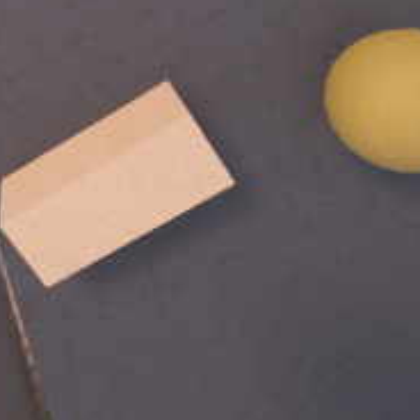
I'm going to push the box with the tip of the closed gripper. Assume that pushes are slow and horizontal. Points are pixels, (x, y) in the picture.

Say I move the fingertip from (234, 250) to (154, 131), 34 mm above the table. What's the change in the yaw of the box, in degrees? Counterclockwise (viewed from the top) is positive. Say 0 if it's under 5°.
38
